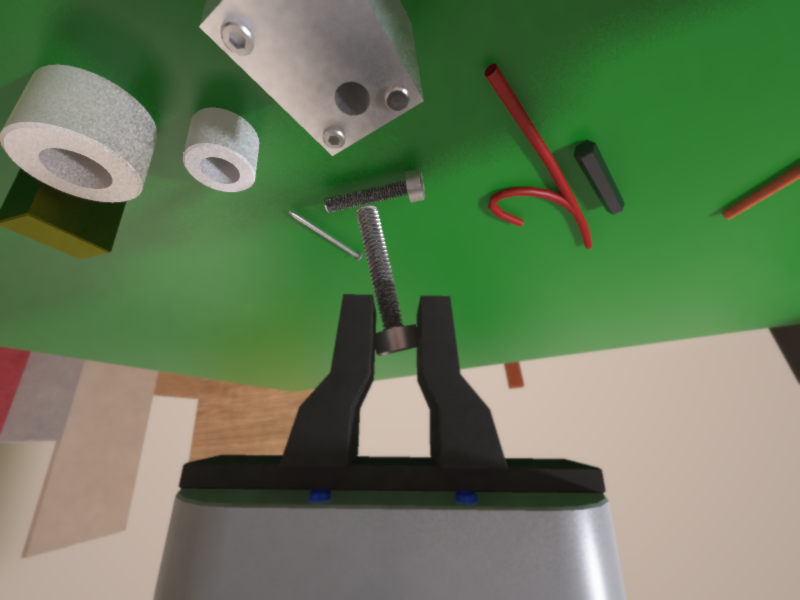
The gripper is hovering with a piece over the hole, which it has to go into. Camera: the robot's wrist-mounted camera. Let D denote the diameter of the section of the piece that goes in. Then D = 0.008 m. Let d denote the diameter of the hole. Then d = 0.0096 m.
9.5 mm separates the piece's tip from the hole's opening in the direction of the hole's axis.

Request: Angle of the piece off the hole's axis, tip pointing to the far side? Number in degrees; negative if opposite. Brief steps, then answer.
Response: If it were straight, the piece would be seen about 51° from end-on
It's seen about 65° from end-on
Its back end leans 65 - 51 = 14° to the far side, so its tip points to the near side
Final answer: -14

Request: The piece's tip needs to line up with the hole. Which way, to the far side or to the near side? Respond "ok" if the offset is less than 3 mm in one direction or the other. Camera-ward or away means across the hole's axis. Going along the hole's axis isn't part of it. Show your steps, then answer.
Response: Tip at [366, 210], hole at [352, 99]
Gap along the axis ≈ 9.5 mm
Pushed straight in, it lands at [365, 189]
Its miss has a component of 87.8 px to the far side
Scale that way ≈ 2.54 px/mm
Offset = 87.8 / 2.54 = 34.6 mm
Final answer: Near side

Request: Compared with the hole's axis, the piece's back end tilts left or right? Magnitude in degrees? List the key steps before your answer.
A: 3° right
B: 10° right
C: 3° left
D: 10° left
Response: Tip at [366, 210]
50 mm back along its center line: [398, 346]
If it were straight, that would be at [373, 345]
The difference has a component of 26.2 px right
At about 3.14 px/mm, that's 26.2 / 3.14 = 8.3 mm
Its back end leans asin(8.3 / 50) = 10° that way, so its tip points left
Final answer: B

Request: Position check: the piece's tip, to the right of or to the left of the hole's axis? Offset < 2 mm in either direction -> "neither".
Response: Right

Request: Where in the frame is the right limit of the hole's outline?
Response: [370, 99]

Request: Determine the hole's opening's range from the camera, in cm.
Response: 10.4 cm

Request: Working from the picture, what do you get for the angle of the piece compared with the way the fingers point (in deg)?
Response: 18

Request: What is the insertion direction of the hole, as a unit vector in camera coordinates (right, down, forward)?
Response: [-0.08, -0.92, 0.39]

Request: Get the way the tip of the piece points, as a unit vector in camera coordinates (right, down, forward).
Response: [-0.23, -0.96, 0.14]

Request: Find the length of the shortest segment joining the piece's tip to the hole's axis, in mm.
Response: 34.7

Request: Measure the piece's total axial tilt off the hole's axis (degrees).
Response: 16
